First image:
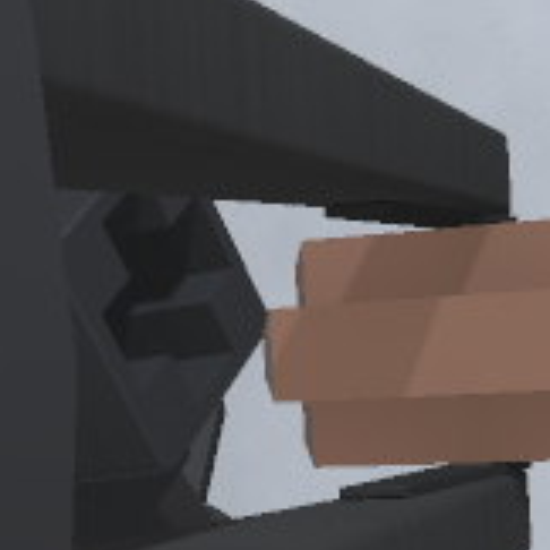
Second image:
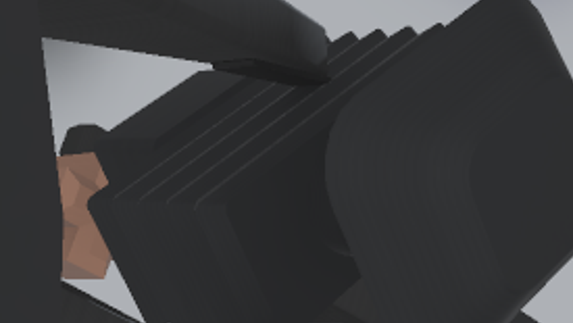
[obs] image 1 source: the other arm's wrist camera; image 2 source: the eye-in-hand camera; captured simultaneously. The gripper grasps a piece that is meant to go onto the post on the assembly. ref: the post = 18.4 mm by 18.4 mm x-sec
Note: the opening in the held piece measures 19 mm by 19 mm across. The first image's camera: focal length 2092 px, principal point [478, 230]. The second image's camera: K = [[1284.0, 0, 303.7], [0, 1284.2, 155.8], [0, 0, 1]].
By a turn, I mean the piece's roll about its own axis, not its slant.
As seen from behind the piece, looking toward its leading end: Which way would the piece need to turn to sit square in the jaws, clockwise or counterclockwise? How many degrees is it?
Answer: 29 deg clockwise
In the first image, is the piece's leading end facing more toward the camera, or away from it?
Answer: toward
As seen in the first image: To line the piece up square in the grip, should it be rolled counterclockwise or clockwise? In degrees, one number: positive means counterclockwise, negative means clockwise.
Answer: 29
